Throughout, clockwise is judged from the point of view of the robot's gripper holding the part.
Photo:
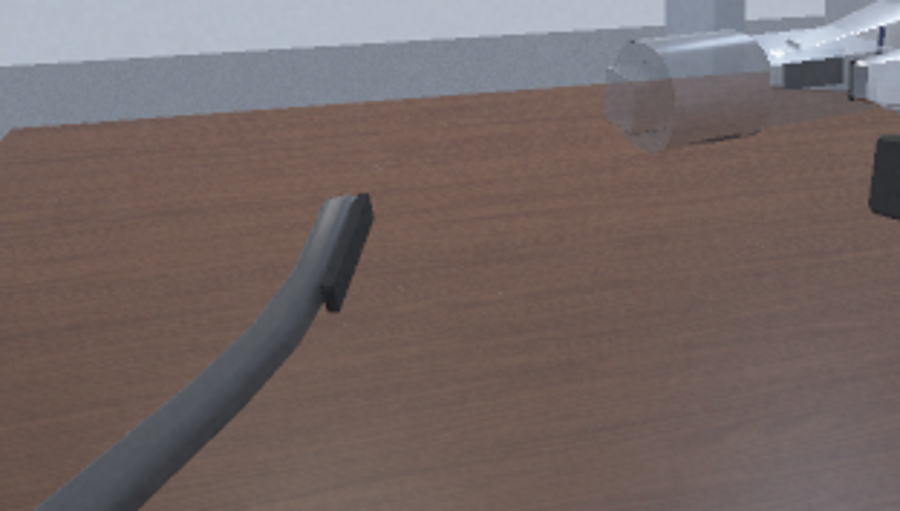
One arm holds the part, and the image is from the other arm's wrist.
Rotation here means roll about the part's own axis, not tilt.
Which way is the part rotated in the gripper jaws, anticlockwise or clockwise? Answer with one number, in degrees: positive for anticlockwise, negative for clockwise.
13
